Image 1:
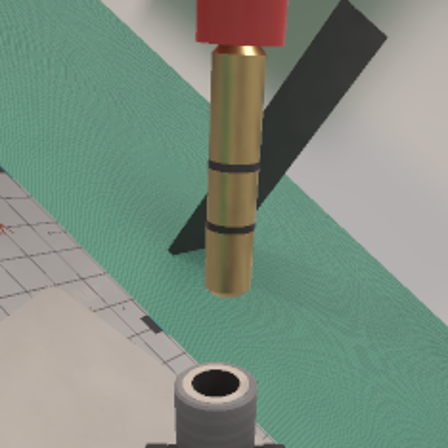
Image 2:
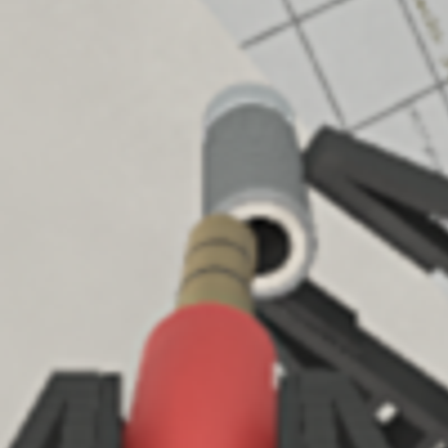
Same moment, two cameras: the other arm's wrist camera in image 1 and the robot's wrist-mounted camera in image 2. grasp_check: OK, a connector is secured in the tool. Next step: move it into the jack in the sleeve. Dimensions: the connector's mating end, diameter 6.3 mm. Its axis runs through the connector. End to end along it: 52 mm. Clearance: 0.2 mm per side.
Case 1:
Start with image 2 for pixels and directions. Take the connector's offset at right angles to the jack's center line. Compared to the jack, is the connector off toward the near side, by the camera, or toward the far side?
Toward the near side, 5 mm.
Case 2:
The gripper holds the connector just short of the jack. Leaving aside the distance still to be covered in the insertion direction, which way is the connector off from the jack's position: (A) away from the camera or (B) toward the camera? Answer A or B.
B
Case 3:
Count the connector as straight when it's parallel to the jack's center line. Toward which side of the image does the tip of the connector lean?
Right
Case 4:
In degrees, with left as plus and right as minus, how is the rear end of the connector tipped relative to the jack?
+2.2°
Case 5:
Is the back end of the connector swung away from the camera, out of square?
No
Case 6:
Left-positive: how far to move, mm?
-4 mm
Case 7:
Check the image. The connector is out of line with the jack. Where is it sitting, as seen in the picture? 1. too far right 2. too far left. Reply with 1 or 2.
2
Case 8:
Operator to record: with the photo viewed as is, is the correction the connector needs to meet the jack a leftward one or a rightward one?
Rightward
